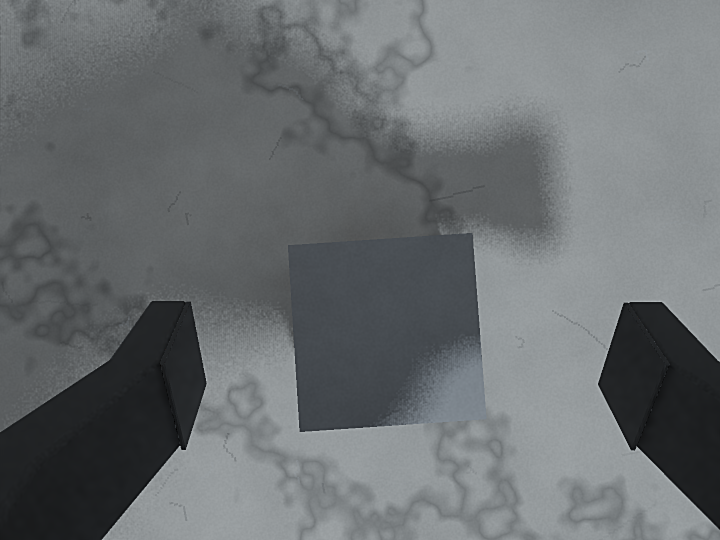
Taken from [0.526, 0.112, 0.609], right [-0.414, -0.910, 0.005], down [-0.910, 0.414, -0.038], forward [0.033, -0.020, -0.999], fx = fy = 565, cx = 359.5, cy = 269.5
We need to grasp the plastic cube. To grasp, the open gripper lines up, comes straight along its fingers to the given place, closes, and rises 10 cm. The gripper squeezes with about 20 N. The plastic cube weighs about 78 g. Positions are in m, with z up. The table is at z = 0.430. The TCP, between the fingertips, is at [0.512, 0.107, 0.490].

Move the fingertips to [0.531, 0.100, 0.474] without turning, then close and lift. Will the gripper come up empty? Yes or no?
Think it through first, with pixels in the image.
Open fingertips: [211, 254] and [571, 255]
Their height above the table: 0.044 m
Way in: clear.
The fingers overlap it by 0.008 m from their tips.
Width at the pads: 0.044 m
Once gripped, the pads press on it head-on.
Weight: about 78 g
Center of mass: [382, 326]
The pads can hold that.
Answer: No

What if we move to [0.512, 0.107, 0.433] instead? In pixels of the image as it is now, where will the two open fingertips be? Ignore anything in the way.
[250, 327] and [528, 327]

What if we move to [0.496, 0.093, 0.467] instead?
[300, 369] and [645, 370]

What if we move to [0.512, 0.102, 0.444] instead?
[259, 322] and [554, 322]

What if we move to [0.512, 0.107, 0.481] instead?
[210, 340] and [591, 341]
